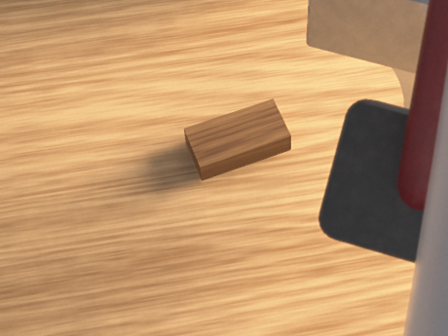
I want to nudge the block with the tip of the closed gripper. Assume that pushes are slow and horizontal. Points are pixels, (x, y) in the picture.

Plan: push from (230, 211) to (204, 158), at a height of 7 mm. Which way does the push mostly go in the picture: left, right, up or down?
up

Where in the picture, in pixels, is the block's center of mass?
(237, 139)

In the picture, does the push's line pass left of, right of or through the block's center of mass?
Left of it

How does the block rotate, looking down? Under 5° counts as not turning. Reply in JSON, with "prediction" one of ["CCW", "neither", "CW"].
{"prediction": "CW"}
